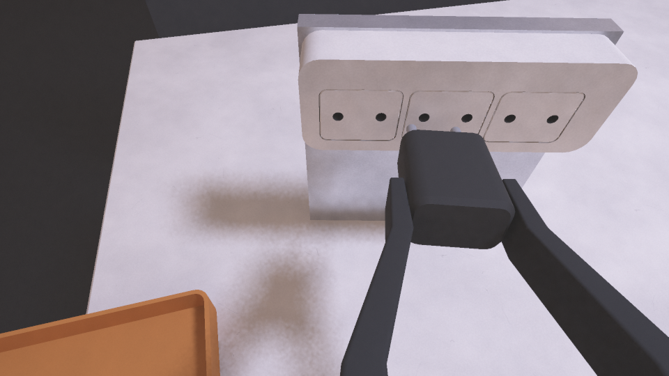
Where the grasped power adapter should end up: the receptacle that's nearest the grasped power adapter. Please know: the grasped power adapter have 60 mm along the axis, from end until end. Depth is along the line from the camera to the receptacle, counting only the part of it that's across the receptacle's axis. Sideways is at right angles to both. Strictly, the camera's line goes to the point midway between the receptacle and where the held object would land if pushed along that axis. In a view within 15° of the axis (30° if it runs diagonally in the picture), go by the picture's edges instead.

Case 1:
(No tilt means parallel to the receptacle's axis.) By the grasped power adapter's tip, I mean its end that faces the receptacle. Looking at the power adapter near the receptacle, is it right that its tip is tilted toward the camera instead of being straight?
No

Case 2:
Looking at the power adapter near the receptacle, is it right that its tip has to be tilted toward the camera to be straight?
Yes

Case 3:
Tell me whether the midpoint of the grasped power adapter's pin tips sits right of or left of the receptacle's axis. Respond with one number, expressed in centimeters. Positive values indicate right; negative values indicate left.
-0.63

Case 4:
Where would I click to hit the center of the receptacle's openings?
(445, 118)

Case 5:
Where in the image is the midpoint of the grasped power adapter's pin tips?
(432, 129)

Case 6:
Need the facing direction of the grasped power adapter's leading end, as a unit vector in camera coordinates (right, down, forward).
[0.08, -0.64, 0.77]

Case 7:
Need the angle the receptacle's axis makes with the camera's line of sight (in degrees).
42°

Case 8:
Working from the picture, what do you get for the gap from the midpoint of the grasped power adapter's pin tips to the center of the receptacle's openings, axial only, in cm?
0.50 cm

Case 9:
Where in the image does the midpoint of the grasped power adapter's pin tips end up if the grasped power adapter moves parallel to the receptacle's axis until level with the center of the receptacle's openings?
(431, 121)

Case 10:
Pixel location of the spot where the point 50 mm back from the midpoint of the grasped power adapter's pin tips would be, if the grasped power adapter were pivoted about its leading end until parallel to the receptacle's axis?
(457, 224)

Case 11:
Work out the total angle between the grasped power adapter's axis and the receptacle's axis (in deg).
12°
